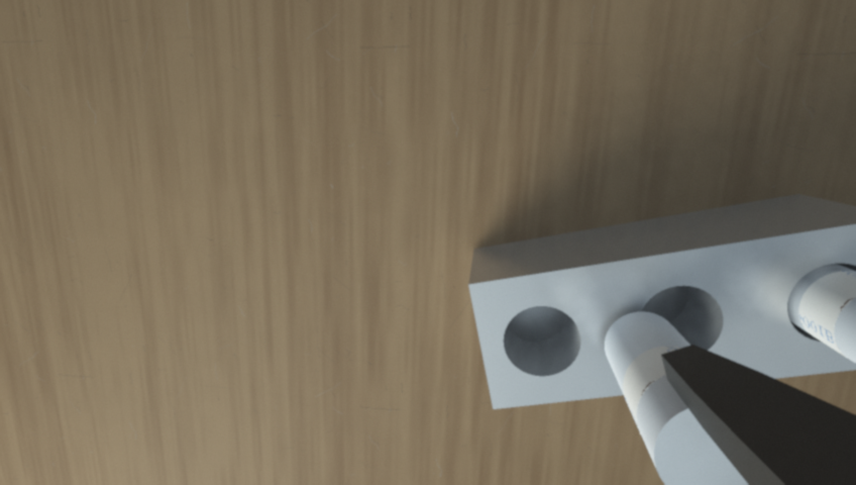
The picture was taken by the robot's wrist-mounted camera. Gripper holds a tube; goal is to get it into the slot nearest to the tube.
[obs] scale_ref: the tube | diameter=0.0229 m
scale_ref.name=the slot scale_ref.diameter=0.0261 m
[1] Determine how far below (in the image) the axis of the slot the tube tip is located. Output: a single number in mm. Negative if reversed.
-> 7
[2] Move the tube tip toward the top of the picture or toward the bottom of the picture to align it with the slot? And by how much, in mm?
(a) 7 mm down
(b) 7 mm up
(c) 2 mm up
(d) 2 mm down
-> b
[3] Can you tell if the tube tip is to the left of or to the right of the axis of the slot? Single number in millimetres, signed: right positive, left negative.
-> -13
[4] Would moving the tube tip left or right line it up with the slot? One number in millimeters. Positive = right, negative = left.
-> 13
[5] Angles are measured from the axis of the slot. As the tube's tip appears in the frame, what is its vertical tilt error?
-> Tip tilted down
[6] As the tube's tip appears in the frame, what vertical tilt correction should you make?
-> Tip tilted up
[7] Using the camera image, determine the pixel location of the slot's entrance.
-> [680, 323]
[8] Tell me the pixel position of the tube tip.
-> [640, 344]
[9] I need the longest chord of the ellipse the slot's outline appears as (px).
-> 85 px
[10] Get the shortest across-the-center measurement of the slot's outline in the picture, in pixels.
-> 73 px
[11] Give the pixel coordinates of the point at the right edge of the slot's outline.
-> [722, 325]
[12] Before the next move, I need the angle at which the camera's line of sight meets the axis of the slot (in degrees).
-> 30 degrees
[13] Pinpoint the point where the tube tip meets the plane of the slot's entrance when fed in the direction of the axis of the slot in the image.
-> [637, 340]
